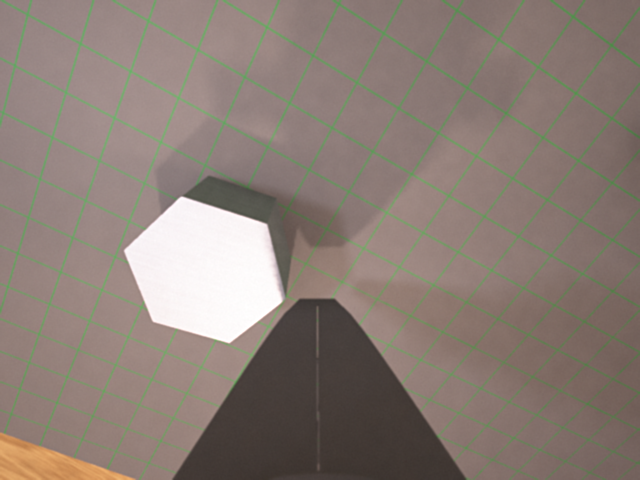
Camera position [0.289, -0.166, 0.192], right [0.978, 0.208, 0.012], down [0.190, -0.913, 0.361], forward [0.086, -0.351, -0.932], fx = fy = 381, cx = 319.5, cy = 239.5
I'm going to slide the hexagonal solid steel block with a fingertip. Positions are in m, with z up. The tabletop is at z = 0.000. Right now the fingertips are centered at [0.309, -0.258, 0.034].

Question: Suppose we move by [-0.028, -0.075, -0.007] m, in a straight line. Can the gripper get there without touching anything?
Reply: Yes.

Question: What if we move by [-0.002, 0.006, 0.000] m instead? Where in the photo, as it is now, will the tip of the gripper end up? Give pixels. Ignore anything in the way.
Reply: [314, 293]

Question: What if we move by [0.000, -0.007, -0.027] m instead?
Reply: [314, 289]

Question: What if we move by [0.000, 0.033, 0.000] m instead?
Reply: [332, 241]

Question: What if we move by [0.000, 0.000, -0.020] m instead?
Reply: [316, 284]

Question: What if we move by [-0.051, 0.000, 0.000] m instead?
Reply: [208, 285]

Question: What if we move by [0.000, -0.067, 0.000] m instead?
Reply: [291, 411]

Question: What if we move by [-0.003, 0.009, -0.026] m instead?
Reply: [314, 262]
